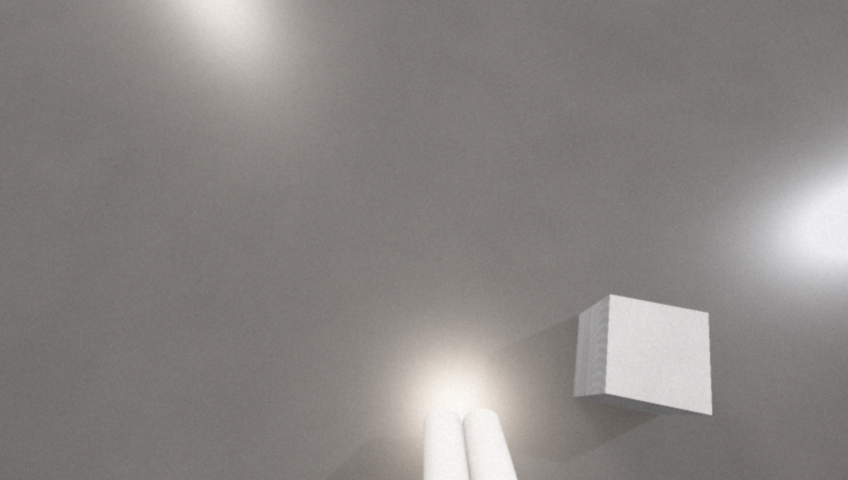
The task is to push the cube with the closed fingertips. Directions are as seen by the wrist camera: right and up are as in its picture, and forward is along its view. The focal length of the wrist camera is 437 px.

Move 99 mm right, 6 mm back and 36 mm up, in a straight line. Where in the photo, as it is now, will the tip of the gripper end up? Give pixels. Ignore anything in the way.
[816, 302]

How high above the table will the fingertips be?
32 mm

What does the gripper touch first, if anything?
The cube
